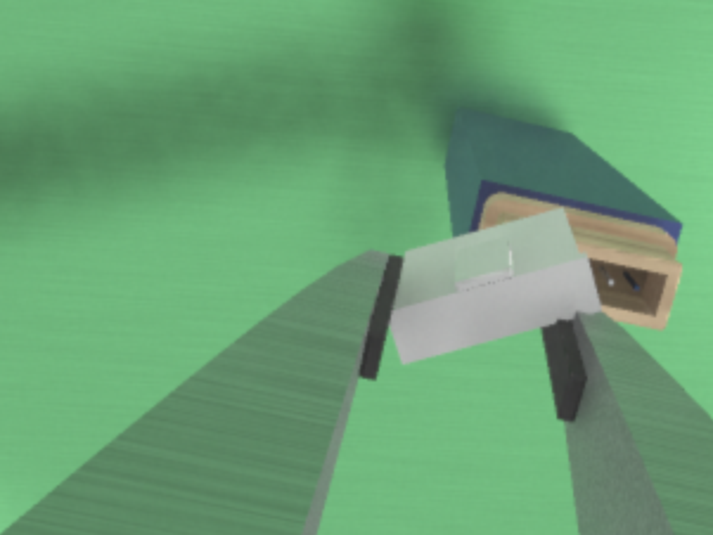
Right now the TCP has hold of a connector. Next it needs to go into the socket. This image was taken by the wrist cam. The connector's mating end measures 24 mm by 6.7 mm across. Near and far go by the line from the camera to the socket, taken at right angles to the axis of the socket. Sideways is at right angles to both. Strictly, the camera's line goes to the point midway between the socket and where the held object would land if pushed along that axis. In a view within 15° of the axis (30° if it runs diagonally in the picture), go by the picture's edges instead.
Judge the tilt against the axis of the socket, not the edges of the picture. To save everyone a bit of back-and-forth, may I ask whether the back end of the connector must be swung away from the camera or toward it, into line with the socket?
Toward

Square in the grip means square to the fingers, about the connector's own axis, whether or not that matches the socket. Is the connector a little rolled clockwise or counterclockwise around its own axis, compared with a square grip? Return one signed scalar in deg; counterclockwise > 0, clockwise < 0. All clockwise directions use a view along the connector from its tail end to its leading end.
+29

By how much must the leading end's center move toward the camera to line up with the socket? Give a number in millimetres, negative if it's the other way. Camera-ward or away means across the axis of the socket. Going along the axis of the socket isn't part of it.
-11.3

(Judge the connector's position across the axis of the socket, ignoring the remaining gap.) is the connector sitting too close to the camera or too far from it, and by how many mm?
too close to the camera, 11.3 mm

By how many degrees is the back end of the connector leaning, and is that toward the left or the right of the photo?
4°, toward the left.

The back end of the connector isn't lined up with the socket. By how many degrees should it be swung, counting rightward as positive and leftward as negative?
+4°

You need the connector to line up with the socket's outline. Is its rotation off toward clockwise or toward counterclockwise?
It's off toward counterclockwise.

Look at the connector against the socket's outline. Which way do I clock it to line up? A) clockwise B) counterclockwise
A

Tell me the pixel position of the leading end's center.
(489,249)

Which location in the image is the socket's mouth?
(586,279)

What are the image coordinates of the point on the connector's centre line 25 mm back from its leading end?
(493,309)

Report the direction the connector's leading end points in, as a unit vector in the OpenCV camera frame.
[0.00, -0.29, 0.96]

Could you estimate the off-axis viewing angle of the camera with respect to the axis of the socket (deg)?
19 degrees

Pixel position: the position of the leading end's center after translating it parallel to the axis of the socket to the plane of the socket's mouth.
(488,245)
